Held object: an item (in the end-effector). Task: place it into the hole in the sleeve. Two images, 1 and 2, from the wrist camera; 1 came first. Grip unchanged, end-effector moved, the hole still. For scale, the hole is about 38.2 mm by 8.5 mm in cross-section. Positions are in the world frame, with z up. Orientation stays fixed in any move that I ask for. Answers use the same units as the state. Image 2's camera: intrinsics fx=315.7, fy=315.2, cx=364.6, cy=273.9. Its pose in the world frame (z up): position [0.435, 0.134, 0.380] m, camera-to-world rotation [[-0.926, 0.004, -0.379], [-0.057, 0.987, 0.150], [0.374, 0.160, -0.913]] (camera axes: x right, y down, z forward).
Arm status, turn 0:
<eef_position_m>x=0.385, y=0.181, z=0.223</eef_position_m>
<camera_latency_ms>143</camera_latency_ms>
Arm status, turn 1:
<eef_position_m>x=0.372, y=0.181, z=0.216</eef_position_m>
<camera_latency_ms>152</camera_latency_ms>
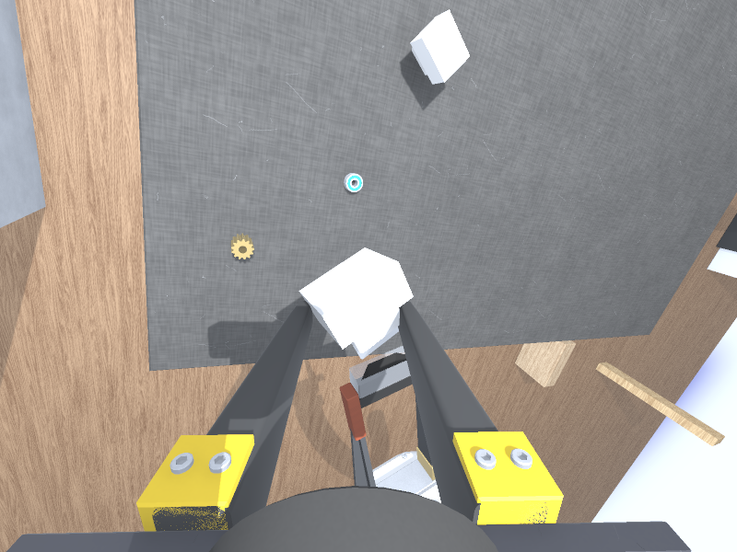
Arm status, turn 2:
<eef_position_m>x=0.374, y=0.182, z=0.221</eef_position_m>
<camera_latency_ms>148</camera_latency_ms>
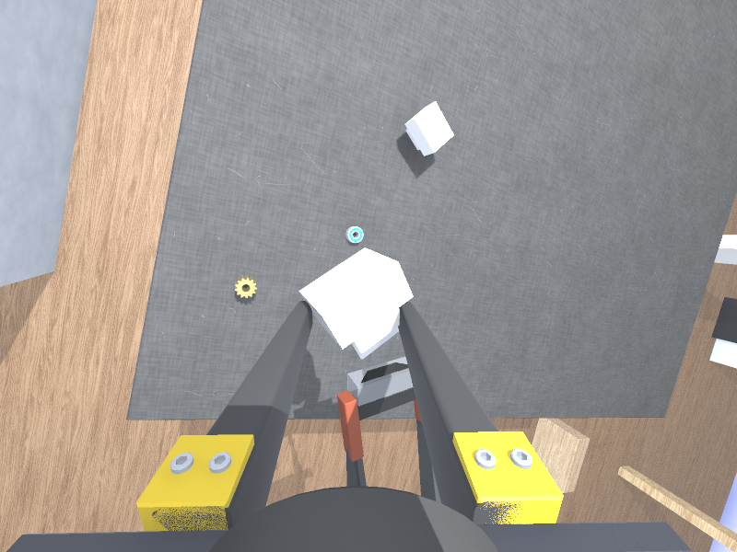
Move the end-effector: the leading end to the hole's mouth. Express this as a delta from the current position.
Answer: x=-0.006, y=0.020, z=-0.003
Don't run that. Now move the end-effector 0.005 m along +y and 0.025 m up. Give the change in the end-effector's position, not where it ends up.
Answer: x=0.000, y=0.005, z=0.025
